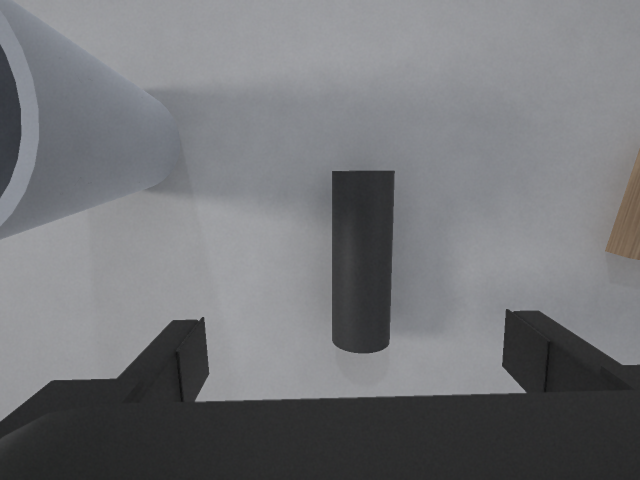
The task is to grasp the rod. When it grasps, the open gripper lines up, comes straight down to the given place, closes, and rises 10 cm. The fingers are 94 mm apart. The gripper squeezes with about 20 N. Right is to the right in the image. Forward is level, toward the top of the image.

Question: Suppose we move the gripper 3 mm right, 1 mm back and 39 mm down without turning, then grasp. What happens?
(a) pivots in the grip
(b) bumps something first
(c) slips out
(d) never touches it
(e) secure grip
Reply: d

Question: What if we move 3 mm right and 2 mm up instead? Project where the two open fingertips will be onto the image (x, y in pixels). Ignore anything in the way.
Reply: [215, 349] and [518, 341]

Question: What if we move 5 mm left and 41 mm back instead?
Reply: [197, 459] and [476, 452]

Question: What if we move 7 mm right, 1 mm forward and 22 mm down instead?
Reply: [242, 317] and [494, 310]
